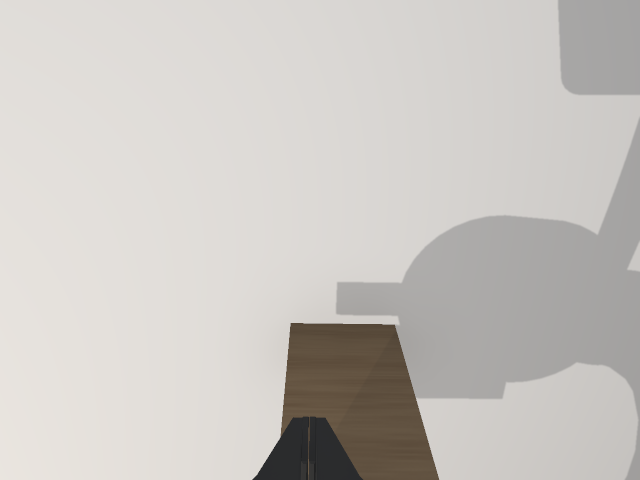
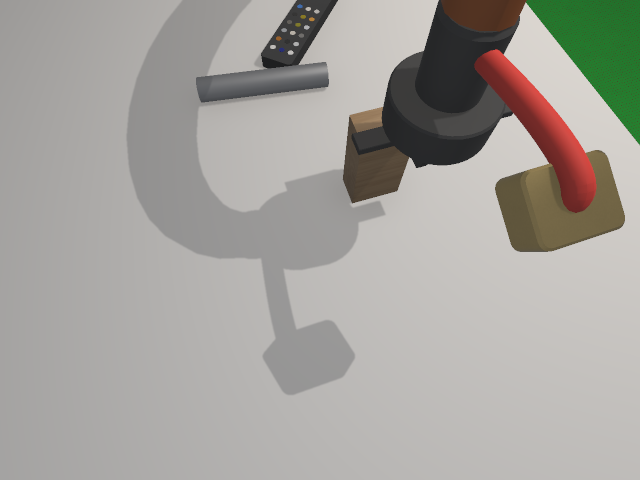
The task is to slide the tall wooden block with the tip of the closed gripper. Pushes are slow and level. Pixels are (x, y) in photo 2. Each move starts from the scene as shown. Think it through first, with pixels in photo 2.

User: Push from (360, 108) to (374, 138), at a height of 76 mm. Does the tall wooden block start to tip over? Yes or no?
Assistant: Center of mass: (376, 157)
The push is 76 mm up, and the edge of the base is 16 mm past the center of mass.
Tipping takes table friction over about 0.2, and most tables have more.
Answer: Yes

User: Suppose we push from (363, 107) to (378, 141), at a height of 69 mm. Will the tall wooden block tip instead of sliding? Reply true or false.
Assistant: Center of mass: (376, 157)
The push is 69 mm up, and the edge of the base is 16 mm past the center of mass.
Tipping takes table friction over about 0.2, and most tables have more.
Answer: true
